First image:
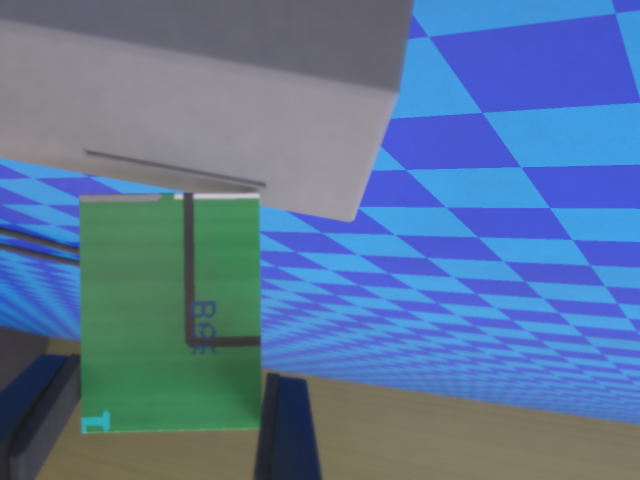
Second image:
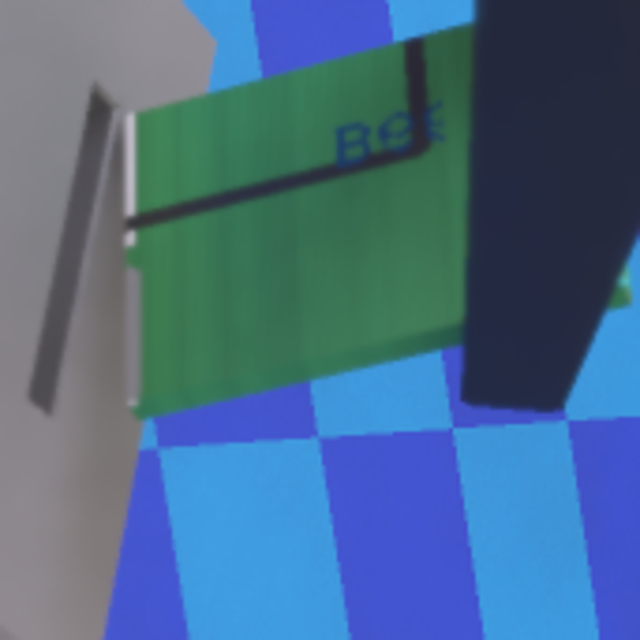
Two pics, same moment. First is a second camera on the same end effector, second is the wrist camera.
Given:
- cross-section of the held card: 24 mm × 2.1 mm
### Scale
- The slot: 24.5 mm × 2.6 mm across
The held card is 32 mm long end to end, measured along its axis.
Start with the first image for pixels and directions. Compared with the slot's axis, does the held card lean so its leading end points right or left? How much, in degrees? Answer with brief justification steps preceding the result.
Leading end at (170, 193)
30 mm back along its center line: (173, 414)
If it were straight, that would be at (117, 417)
The difference has a component of 55.1 px right
At about 7.76 px/mm, that's 55.1 / 7.76 = 7.1 mm
Its back end leans asin(7.1 / 30) = 14° that way, so its leading end points left
Final answer: Left, 14°
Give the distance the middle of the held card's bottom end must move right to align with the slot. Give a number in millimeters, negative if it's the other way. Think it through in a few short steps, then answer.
Leading end at (170, 193), slot at (173, 169)
Gap along the axis ≈ 2.7 mm
Pushed straight in, it lands at (175, 175)
Its miss has a component of 2.5 px right
Scale that way ≈ 7.59 px/mm
Offset = 2.5 / 7.59 = 0.3 mm
Final answer: -0.3
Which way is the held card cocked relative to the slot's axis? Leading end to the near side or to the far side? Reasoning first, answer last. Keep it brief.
If it were straight, the held card would be seen about 75° from end-on
It's seen about 86° from end-on
Its back end leans 86 - 75 = 11° to the far side, so its leading end points to the near side
Final answer: Near side
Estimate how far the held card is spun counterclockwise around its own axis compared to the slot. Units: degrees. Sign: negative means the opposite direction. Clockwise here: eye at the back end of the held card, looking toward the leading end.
-1
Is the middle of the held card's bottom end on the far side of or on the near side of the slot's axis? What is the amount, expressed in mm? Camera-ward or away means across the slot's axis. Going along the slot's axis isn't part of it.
Far side, 2.6 mm
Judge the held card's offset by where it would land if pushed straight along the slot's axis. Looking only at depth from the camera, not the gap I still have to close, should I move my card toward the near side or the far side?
Toward the near side.
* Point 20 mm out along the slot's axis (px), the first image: (138, 316)
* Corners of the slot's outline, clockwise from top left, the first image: (80, 149), (264, 183), (264, 188), (86, 156)
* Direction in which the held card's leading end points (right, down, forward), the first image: [-0.01, -1.00, 0.00]
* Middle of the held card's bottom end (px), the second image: (129, 264)
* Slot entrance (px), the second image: (75, 248)
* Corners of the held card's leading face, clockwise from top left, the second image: (123, 116), (135, 136), (136, 421), (124, 402)
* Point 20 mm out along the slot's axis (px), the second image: (337, 178)
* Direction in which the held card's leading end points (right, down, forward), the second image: [-0.94, 0.17, 0.31]
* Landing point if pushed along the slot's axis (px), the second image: (97, 273)
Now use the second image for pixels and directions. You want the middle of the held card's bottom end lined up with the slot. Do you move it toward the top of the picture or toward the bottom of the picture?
Up
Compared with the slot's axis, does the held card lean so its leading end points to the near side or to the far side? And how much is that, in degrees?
Near side, 17°
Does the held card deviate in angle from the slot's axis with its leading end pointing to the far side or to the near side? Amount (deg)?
Near side, 17°
